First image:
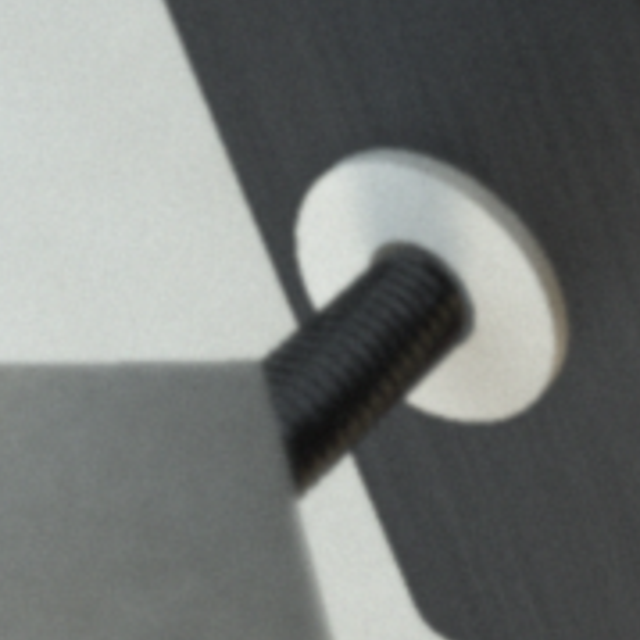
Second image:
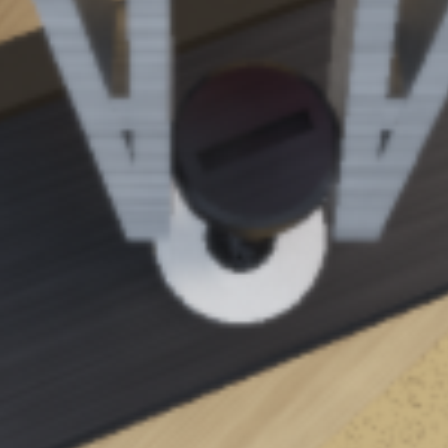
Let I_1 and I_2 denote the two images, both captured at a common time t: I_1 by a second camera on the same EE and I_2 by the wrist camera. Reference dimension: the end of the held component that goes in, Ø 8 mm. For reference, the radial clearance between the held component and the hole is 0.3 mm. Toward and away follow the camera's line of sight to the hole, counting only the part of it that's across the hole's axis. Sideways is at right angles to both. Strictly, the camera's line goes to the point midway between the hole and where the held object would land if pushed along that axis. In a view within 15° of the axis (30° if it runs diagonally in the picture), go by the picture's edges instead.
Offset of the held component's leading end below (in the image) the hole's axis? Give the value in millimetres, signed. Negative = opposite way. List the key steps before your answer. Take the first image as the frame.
Tip at [416, 303], hole at [420, 296]
Gap along the axis ≈ 0.7 mm
Pushed straight in, it lands at [422, 297]
Its miss has a component of 2.8 px down in the image
Scale that way ≈ 15.19 px/mm
Offset = 2.8 / 15.19 = 0.2 mm
Answer: +0.2

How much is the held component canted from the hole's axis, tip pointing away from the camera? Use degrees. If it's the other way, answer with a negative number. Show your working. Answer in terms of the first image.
Tip at [416, 303]
10 mm back along its center line: [336, 378]
If it were straight, that would be at [322, 390]
The difference has a component of 15.8 px closer to the camera
At about 9.48 px/mm, that's 15.8 / 9.48 = 1.7 mm
Its back end leans asin(1.7 / 10) = 10° that way, so its tip points farther from the camera
Answer: +10
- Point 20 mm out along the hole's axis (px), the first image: [222, 475]
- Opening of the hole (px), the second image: [240, 236]
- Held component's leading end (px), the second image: [242, 234]
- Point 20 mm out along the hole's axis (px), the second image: [272, 217]
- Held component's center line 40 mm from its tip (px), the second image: [254, 144]
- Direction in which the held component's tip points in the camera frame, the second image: [0.01, 0.14, 0.99]
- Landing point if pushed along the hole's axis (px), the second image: [241, 234]

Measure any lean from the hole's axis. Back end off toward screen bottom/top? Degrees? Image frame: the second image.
Toward screen top, 5°

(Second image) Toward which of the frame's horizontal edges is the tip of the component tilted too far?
Toward the bottom edge
